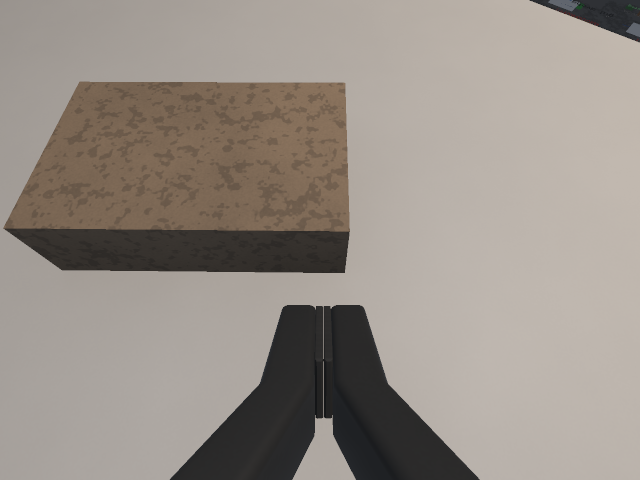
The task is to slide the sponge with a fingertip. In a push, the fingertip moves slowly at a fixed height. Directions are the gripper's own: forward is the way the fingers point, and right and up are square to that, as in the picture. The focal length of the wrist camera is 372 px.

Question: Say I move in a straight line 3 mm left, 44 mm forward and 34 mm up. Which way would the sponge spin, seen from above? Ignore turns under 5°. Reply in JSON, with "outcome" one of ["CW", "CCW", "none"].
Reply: {"outcome": "CCW"}

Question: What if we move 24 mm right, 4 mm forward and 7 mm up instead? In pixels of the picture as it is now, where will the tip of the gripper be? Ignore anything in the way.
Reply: (403, 302)

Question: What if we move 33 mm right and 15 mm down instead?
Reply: (429, 373)
